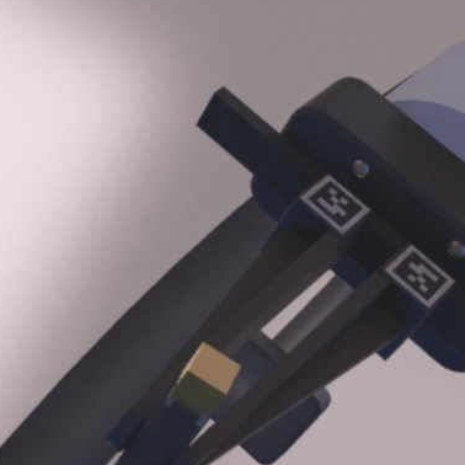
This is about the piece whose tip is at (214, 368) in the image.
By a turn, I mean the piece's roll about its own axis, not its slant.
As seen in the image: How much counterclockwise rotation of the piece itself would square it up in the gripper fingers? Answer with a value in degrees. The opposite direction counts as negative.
-14.0
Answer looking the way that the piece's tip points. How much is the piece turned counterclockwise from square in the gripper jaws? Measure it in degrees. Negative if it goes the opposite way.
-14.0
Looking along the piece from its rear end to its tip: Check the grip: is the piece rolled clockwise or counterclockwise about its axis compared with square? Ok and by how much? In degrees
clockwise, 14.0 degrees
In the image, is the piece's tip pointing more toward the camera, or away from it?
toward
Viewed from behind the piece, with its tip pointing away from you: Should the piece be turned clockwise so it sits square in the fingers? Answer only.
no
